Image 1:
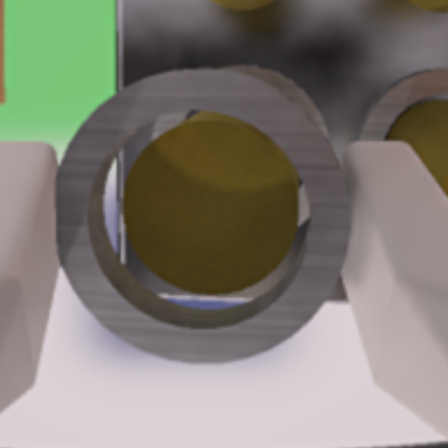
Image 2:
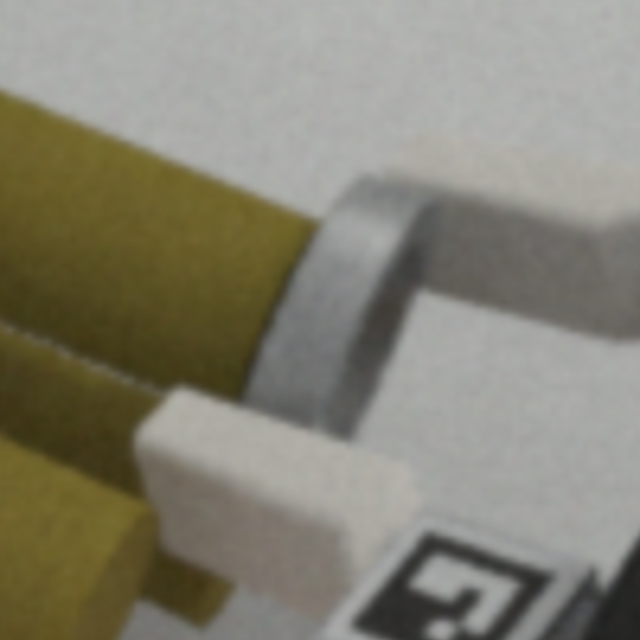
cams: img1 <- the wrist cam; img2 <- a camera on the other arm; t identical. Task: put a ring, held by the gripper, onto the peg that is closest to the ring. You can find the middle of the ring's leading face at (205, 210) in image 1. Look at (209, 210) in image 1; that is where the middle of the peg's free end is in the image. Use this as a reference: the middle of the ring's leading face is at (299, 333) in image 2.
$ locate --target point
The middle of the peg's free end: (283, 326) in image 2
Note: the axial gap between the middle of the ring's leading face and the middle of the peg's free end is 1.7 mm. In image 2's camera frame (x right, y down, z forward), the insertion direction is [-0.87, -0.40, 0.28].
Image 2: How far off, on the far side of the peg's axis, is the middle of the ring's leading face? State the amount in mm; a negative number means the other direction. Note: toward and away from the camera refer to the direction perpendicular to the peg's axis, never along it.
0

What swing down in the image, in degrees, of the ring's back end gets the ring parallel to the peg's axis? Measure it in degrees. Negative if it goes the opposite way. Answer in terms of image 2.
+0.4

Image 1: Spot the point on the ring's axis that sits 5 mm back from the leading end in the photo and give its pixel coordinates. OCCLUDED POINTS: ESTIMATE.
(199, 219)

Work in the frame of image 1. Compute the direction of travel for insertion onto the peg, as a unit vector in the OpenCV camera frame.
[0.16, -0.12, 0.98]

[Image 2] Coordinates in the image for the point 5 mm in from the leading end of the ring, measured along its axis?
(347, 353)

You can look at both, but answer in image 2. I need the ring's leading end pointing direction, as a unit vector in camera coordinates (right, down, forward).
[-0.87, -0.40, 0.28]

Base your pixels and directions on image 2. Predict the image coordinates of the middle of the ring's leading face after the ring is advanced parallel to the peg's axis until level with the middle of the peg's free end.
(284, 326)

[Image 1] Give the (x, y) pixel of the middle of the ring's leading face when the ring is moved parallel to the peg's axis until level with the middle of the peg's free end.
(206, 207)

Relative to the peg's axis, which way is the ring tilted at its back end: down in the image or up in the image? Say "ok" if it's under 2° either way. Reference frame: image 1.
ok
